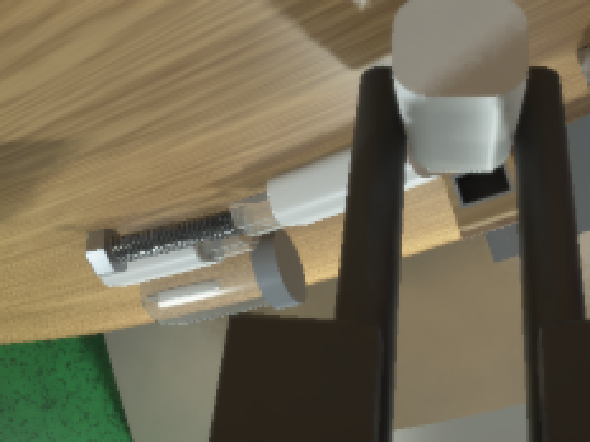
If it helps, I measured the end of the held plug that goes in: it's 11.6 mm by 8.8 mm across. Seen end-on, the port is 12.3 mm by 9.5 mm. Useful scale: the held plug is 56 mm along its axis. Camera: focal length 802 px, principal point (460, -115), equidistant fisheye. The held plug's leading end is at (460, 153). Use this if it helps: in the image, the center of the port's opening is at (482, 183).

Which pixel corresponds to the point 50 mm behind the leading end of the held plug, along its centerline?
(460, 60)
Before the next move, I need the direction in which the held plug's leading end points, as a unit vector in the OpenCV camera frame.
[0.00, 0.54, 0.84]
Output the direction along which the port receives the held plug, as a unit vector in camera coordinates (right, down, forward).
[0.10, 0.43, 0.90]
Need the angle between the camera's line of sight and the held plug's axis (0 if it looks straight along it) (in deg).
13°
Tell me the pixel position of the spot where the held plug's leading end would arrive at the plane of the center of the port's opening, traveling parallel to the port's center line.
(482, 178)
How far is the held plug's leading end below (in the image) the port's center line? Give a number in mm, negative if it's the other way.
-1.4
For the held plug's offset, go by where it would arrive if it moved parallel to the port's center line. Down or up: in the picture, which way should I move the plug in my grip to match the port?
down
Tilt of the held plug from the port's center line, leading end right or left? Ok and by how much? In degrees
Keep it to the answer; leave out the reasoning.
left, 6°
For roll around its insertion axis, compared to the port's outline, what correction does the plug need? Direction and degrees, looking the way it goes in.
Counterclockwise 18°
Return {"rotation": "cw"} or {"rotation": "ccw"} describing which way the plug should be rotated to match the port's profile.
{"rotation": "ccw"}
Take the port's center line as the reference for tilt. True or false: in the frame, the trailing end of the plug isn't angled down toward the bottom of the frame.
True
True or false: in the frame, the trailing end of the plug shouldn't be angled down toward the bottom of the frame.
False
